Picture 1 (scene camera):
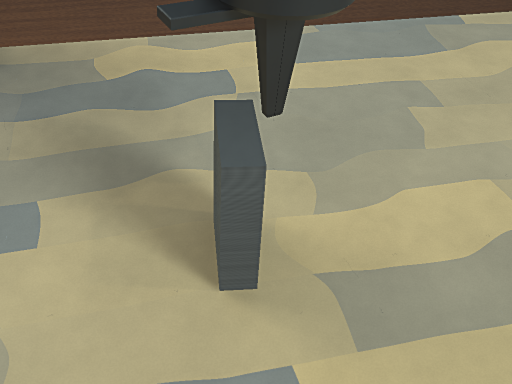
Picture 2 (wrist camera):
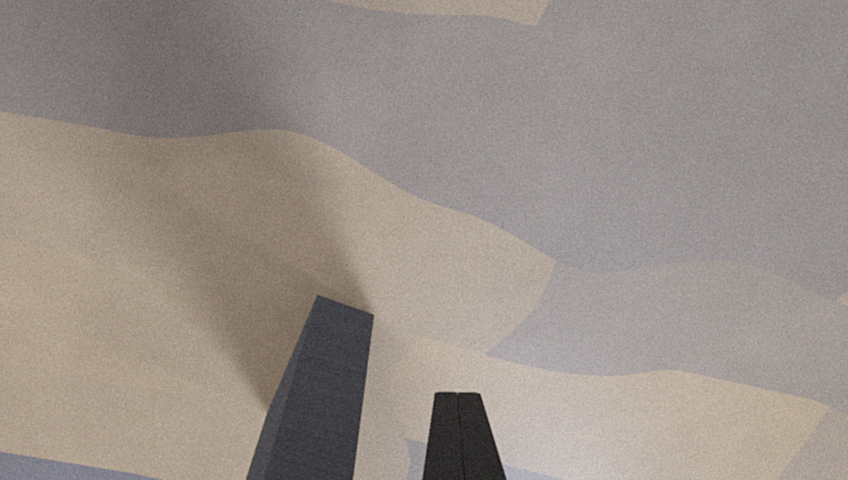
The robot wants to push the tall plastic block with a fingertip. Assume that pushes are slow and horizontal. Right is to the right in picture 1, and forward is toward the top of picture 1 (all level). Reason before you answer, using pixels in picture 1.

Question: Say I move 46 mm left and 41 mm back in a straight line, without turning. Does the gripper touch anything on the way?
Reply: Path of the gripper's tip: (272, 114) to (188, 151)
Height above the table: 57 mm to 57 mm
After 33 mm, a finger hits the tall plastic block at (220, 100).
Answer: Yes.
